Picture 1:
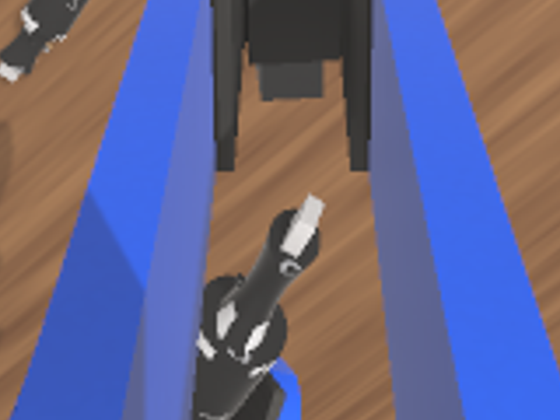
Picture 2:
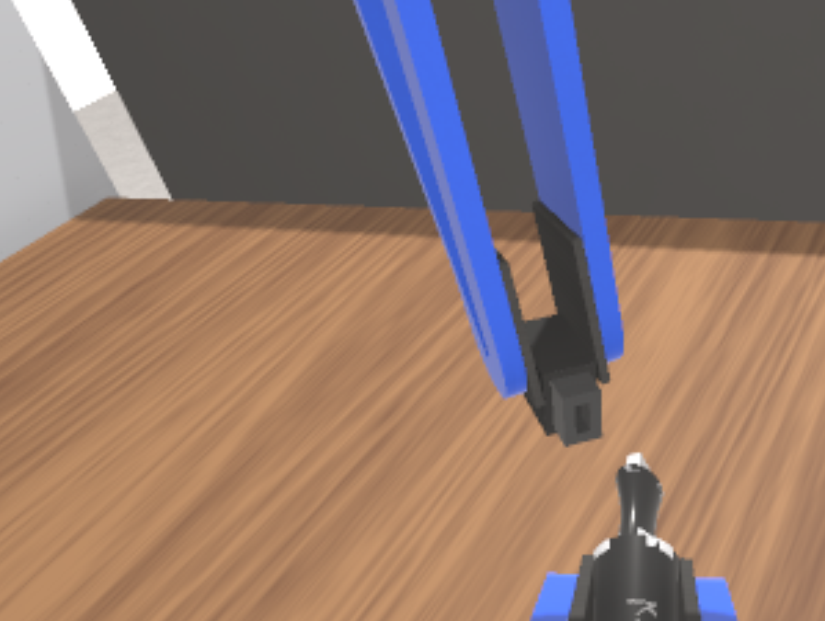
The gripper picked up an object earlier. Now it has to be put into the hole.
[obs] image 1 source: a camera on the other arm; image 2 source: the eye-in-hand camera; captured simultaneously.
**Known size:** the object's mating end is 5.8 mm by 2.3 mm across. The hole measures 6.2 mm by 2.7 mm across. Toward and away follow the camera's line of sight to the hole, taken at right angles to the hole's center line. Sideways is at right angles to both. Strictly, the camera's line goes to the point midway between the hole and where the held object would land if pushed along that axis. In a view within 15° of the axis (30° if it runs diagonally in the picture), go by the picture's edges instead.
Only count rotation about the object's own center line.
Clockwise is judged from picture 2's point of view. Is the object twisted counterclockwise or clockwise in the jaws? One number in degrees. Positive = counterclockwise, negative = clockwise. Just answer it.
22
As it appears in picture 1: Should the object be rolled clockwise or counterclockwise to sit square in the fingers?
counterclockwise
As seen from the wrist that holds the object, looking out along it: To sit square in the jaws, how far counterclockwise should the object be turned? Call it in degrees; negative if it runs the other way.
-22
